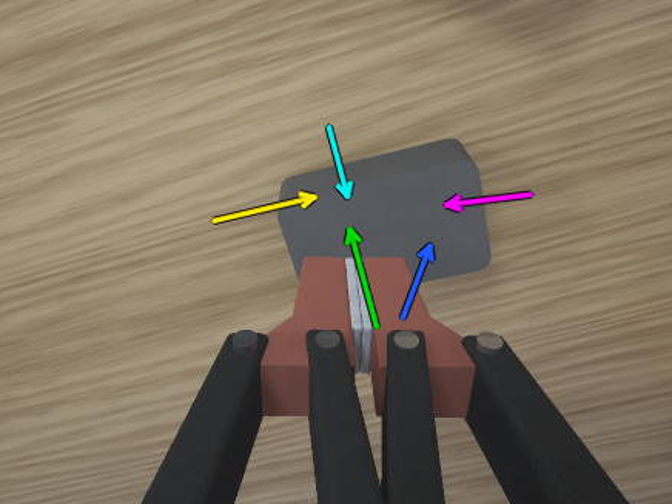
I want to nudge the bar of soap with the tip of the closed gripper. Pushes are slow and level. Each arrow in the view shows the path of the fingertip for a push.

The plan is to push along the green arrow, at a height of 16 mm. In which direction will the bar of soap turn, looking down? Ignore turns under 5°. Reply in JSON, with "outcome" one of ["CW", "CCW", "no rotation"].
{"outcome": "CW"}

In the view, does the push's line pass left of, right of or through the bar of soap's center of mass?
Left of it

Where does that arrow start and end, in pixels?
From (376, 326) to (350, 229)
